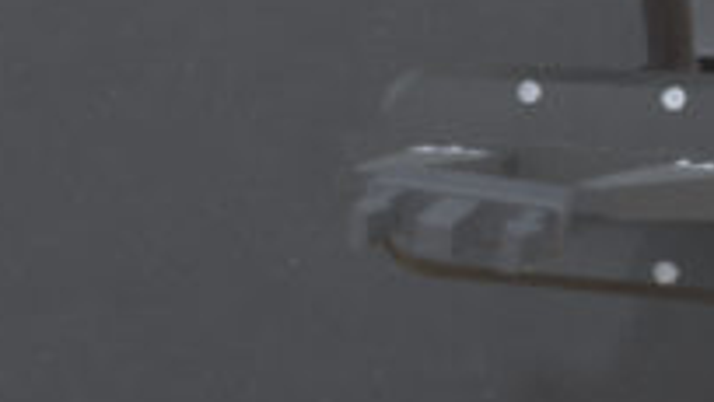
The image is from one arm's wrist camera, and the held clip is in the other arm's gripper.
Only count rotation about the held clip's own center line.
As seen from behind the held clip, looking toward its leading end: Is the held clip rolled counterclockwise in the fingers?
Yes

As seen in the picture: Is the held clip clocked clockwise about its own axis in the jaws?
Yes

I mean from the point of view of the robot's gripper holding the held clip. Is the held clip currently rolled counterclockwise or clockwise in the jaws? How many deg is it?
5.0 degrees counterclockwise

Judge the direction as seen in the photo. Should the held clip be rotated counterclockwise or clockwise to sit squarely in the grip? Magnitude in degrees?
5.0 degrees counterclockwise
